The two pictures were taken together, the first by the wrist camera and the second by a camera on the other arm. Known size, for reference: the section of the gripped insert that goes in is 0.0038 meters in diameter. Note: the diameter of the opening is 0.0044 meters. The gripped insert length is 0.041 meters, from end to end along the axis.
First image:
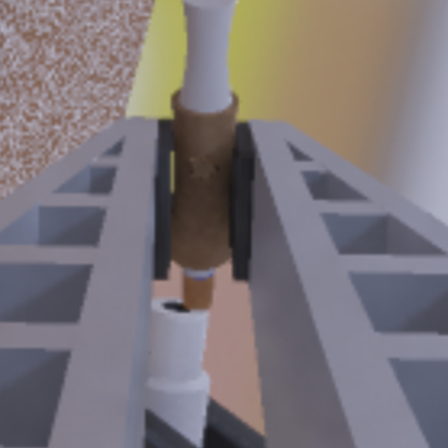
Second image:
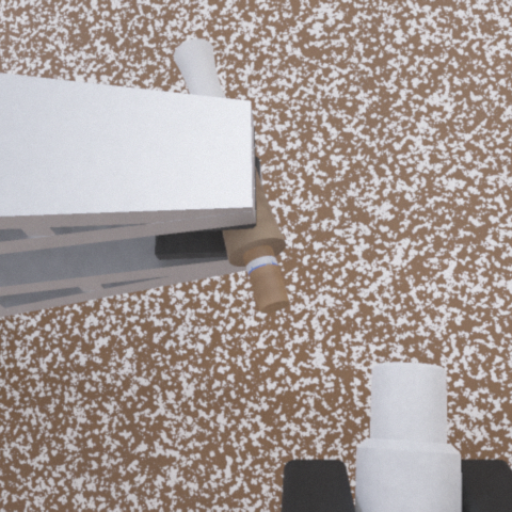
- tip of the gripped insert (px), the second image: (275,307)
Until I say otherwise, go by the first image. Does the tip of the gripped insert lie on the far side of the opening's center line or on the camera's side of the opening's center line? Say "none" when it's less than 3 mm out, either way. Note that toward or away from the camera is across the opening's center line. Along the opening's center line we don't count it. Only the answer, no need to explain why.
camera's side
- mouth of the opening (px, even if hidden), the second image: (408,366)
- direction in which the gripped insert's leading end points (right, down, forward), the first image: [-0.02, 0.89, 0.45]
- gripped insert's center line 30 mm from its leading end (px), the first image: (205,84)
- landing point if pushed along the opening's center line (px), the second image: (271,357)
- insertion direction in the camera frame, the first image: [-0.13, 0.99, 0.10]
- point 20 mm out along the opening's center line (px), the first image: (197,163)
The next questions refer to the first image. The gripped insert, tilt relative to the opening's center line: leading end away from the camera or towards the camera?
away
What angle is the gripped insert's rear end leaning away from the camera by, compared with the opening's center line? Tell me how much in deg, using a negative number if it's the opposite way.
-21
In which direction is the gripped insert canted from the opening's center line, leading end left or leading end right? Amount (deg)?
right, 5°
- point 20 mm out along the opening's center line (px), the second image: (410,209)
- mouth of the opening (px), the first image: (177,307)
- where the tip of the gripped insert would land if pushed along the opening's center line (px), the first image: (190,349)
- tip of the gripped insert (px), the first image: (197,302)
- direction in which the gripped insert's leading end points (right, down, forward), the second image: [0.28, 0.88, -0.38]
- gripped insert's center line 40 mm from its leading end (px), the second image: (194,56)
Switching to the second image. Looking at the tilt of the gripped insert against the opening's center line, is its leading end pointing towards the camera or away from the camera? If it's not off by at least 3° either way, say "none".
towards
